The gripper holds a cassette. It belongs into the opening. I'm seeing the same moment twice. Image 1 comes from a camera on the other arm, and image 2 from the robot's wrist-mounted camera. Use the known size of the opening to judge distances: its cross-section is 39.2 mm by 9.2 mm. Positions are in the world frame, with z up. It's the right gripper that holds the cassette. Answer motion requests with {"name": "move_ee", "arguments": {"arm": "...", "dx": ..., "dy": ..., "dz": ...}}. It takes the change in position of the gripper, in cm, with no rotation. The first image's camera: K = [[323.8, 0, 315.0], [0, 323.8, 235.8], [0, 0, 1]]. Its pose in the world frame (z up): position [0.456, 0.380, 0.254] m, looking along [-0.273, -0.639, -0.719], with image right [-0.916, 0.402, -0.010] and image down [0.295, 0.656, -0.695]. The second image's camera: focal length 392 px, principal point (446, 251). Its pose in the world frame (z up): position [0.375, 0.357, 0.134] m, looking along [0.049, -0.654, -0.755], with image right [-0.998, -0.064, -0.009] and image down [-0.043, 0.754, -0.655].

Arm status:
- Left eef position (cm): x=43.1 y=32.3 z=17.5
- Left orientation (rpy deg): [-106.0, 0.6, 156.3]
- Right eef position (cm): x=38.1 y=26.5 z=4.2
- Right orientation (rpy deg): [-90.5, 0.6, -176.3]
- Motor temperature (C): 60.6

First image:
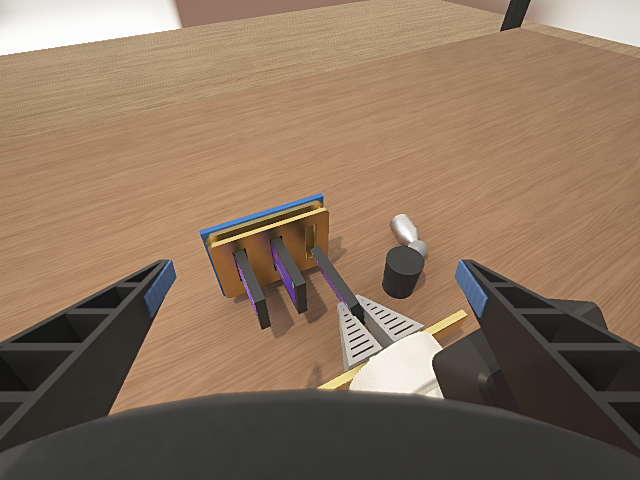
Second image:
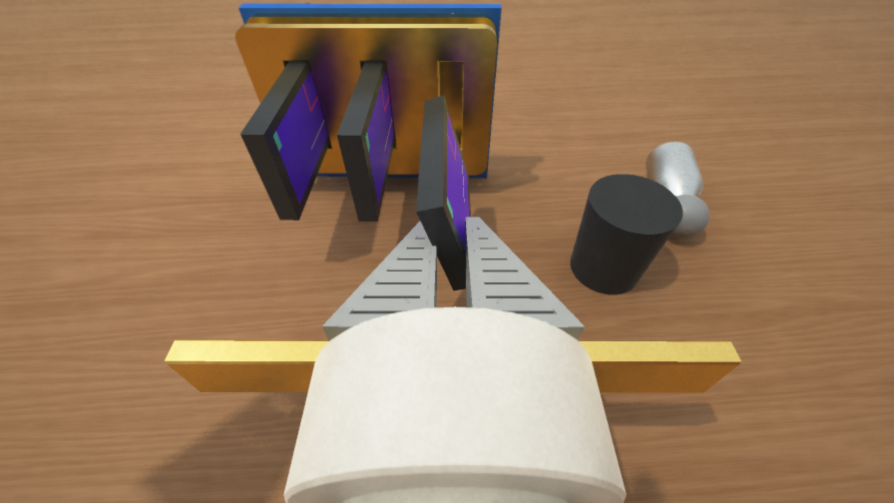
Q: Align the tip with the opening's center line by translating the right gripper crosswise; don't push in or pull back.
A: {"name": "move_ee", "arguments": {"arm": "right", "dx": -0.1, "dy": 0.0, "dz": 0.3}}
